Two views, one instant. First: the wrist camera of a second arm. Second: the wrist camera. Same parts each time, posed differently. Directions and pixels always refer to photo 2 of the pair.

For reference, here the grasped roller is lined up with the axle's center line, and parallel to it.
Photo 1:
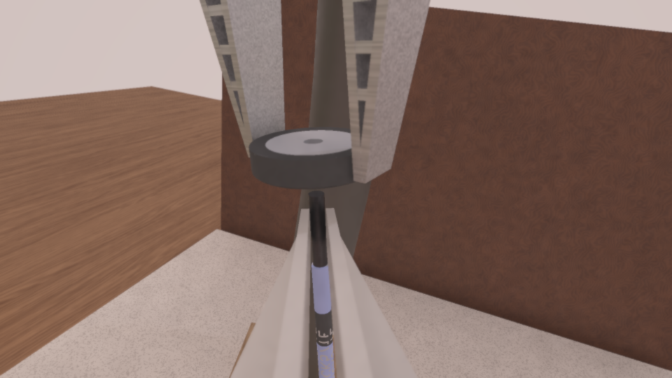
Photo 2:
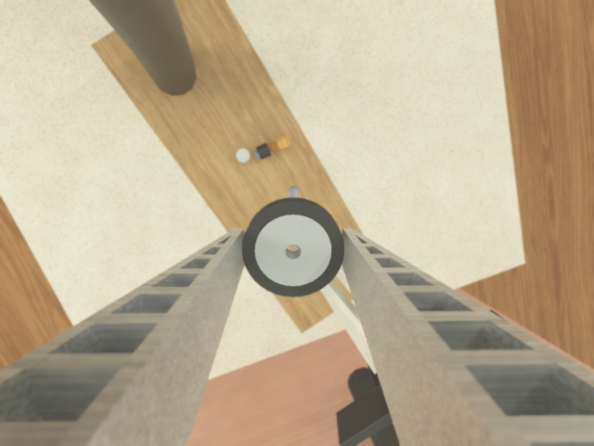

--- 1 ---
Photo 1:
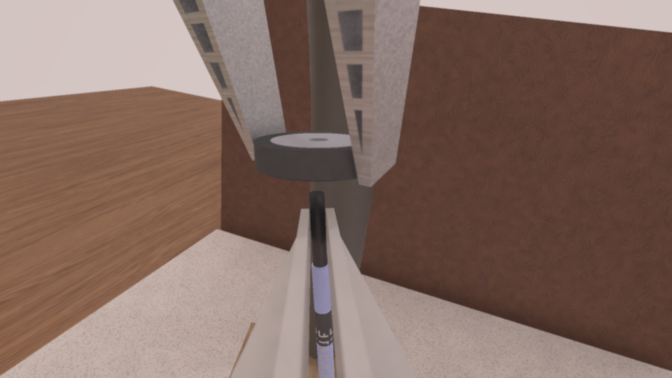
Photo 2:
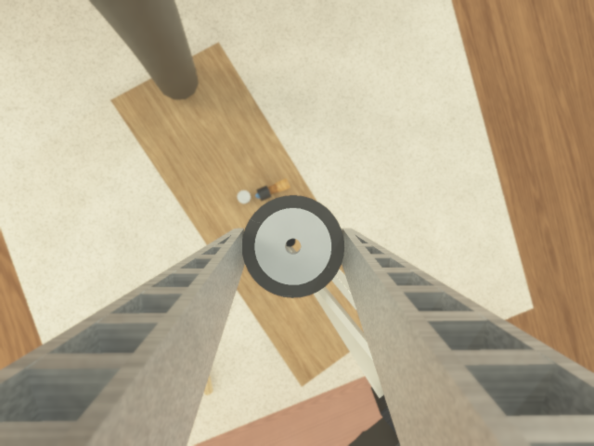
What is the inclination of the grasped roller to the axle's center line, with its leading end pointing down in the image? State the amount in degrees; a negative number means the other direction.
6
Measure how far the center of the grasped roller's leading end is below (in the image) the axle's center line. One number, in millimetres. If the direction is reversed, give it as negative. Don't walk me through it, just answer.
0.1

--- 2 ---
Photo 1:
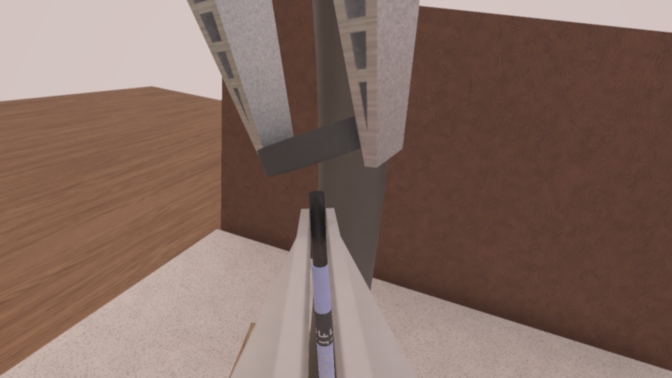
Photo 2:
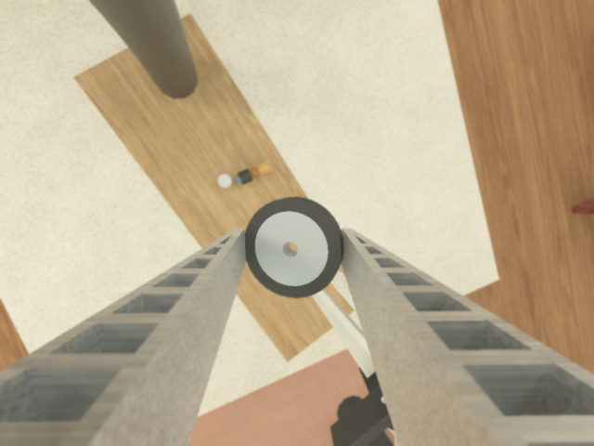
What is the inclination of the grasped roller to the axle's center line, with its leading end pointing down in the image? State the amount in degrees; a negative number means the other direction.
1
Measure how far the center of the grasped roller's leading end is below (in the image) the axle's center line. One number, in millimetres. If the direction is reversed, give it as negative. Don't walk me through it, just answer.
-0.3

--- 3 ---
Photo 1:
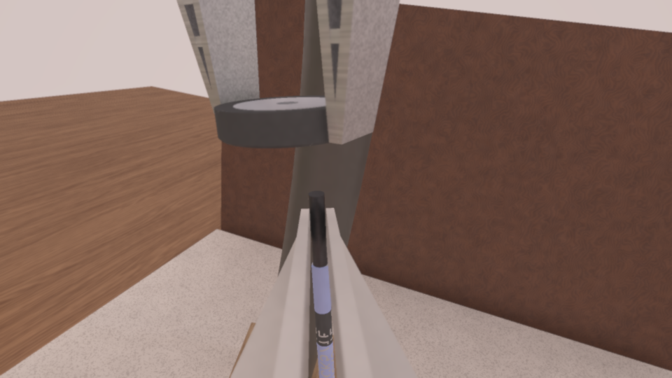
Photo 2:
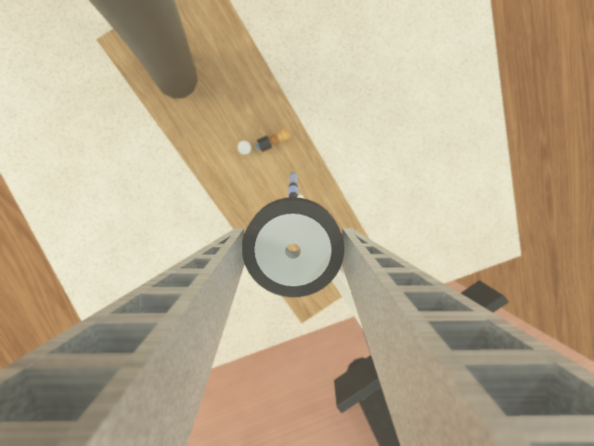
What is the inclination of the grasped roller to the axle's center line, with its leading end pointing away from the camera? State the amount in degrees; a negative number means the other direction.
2
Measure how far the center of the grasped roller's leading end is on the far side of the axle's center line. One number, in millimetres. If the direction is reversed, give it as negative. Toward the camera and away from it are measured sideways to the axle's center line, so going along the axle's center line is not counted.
11.6
